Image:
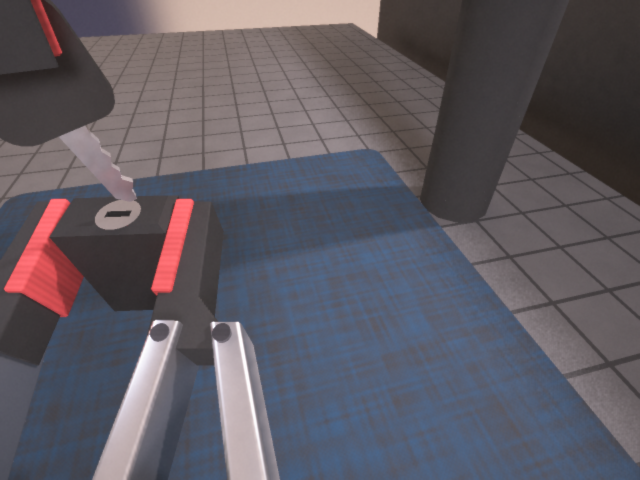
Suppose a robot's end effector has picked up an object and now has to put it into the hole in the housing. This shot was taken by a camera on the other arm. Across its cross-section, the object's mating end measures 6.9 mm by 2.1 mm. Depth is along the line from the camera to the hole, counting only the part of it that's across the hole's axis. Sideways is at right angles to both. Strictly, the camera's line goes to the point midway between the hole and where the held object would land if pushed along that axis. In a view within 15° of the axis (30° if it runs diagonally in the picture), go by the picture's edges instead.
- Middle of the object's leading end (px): (133, 198)
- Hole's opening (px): (118, 214)
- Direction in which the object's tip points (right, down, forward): [0.18, 0.60, 0.78]
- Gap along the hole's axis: 4.1 mm
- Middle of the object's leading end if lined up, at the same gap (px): (111, 203)
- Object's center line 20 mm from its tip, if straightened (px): (100, 138)
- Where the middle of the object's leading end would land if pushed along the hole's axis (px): (138, 208)
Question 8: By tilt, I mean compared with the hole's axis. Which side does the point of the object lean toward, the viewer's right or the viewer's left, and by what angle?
The viewer's right, 10.4°
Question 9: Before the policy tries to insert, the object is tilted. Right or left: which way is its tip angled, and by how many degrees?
Right, 10.4 degrees
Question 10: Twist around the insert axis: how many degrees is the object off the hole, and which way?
24.4°, counterclockwise
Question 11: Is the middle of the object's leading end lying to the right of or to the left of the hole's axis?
Right
